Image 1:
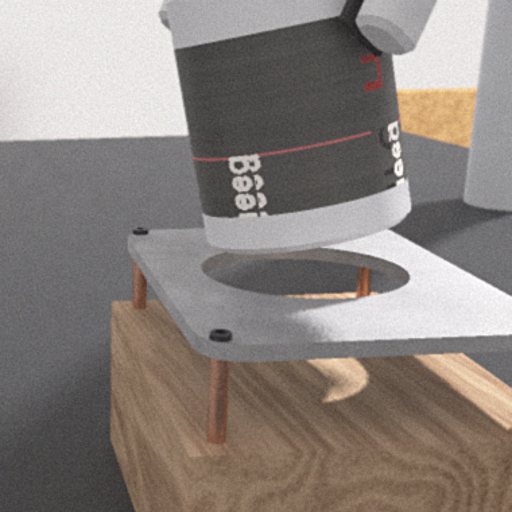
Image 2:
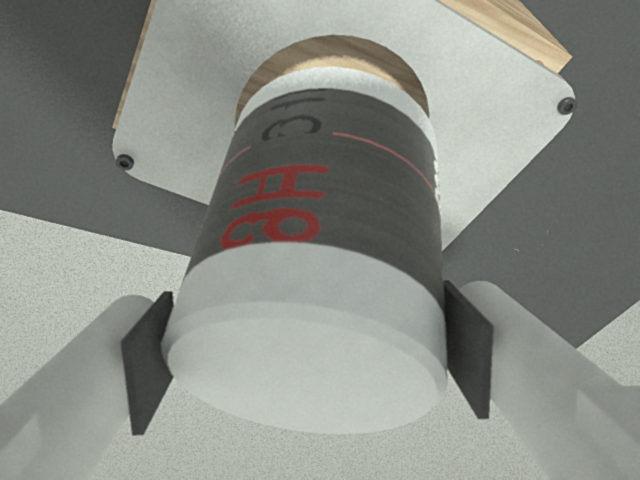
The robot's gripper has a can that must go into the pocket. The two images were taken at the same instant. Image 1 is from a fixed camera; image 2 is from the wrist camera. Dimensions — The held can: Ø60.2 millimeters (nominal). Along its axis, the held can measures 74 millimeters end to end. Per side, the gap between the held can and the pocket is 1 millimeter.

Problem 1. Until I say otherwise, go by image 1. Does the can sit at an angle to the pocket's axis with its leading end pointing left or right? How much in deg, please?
11.8° right

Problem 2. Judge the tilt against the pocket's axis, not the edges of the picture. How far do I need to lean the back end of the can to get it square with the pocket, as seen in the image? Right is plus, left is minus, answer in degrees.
11.8°
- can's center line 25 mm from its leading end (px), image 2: x=326, y=213
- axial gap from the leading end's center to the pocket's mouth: 13 mm
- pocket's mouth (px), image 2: x=332, y=131

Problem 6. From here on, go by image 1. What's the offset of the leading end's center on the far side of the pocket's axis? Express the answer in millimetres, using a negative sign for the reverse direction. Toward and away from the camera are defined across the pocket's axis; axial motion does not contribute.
0
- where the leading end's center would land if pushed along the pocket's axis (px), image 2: x=332, y=130
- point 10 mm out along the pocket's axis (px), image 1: x=305, y=237
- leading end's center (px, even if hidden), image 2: x=335, y=152
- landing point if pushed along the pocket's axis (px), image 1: x=305, y=269
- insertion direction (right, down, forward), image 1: [0.00, 0.95, 0.30]
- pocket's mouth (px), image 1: x=303, y=269
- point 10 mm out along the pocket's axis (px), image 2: x=334, y=149
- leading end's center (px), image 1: x=307, y=229
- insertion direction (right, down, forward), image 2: [-0.05, -0.69, 0.72]

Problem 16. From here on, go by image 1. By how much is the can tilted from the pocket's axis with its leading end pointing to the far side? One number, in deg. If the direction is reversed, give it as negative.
-0.8
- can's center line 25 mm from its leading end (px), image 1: x=295, y=146
